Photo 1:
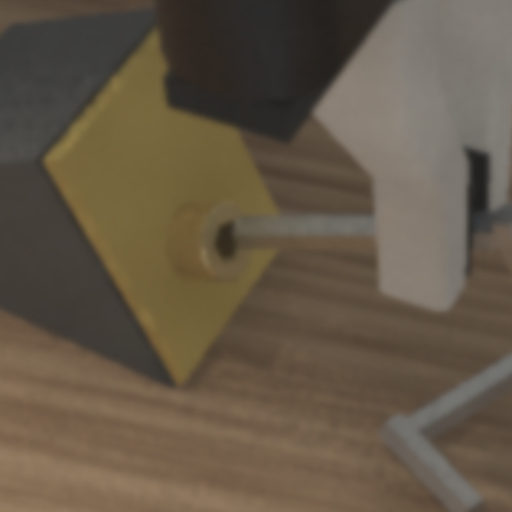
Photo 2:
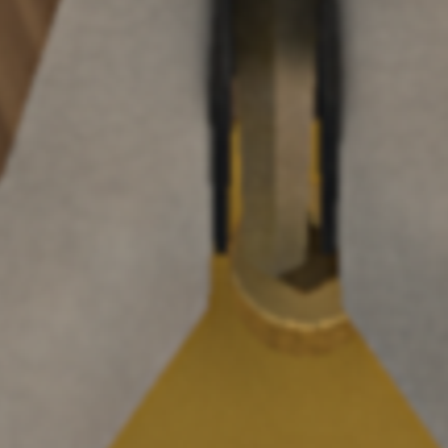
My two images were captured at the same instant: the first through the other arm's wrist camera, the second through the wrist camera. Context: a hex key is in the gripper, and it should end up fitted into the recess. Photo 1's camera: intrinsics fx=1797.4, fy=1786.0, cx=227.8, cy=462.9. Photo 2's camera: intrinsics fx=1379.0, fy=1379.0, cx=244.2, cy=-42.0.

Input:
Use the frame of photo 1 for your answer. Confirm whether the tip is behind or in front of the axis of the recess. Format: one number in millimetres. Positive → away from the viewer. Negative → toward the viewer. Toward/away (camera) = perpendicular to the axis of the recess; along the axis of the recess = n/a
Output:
2.4

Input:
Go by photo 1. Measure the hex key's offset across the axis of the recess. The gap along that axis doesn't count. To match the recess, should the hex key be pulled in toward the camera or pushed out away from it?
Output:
Pulled in

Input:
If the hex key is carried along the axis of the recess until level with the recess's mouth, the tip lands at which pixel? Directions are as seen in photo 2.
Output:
(274, 251)

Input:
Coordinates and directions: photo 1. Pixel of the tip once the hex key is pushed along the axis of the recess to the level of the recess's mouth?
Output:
(236, 232)

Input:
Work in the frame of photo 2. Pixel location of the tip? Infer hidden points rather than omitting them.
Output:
(274, 246)

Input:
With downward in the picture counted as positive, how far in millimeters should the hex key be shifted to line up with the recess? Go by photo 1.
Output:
+1.9 mm

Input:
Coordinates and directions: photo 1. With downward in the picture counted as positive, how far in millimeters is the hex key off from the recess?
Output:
-1.9 mm

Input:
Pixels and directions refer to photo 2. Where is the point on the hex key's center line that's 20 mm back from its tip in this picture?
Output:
(275, 162)

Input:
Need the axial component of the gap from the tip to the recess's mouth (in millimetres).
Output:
1.3

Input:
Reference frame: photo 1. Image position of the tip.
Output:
(241, 232)

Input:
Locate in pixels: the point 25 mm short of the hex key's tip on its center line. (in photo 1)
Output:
(347, 231)

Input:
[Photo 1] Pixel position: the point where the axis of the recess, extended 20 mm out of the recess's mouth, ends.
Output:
(312, 241)

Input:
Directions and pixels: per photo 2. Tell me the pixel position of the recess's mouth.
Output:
(305, 252)

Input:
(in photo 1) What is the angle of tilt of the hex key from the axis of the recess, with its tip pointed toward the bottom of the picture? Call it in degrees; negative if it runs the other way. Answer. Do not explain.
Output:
0.0

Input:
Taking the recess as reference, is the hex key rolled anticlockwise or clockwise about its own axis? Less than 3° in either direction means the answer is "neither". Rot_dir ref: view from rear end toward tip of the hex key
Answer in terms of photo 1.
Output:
neither

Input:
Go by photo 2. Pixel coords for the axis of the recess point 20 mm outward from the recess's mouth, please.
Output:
(309, 169)

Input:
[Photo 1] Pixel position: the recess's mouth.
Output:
(228, 242)

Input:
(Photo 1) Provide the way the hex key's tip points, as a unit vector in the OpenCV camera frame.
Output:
[-0.77, -0.07, 0.63]
